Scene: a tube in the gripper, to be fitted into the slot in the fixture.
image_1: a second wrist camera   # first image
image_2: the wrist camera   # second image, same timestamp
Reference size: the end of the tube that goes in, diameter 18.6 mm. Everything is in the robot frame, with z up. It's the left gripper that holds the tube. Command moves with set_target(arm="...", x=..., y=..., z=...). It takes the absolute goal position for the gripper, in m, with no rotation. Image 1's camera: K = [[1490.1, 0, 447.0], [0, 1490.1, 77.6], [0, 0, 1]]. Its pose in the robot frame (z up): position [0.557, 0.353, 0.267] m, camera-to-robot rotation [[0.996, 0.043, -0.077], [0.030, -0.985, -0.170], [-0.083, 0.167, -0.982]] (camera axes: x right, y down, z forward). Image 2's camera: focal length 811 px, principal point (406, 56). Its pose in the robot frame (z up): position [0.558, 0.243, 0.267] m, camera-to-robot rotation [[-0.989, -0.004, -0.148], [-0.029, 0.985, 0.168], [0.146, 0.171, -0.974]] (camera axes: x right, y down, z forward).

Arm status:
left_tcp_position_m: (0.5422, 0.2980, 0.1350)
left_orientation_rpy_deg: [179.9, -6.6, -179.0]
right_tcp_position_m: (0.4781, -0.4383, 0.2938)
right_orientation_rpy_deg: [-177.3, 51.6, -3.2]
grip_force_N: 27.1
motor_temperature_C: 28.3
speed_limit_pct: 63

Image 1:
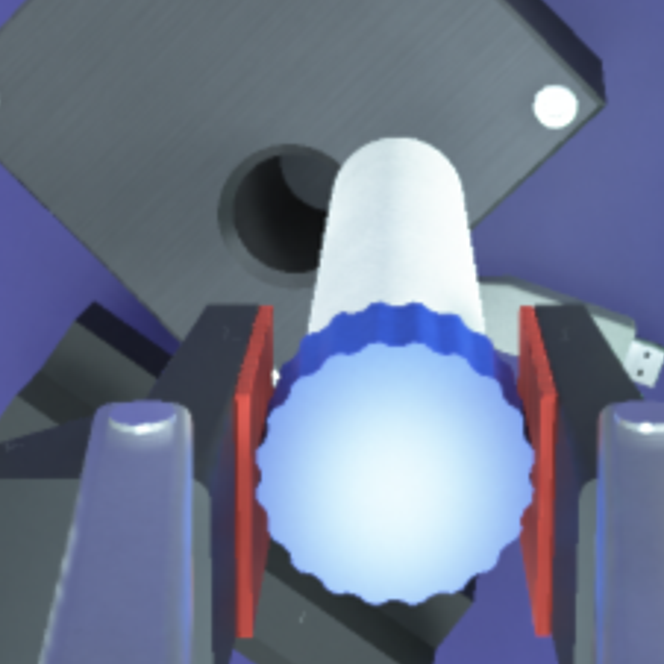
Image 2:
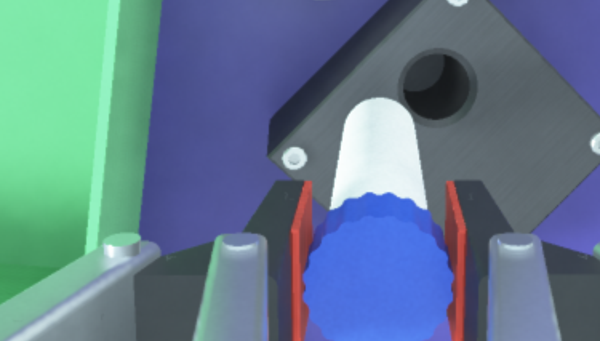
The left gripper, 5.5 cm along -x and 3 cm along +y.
set_target(arm="left", x=0.4872, y=0.3280, z=0.1350)
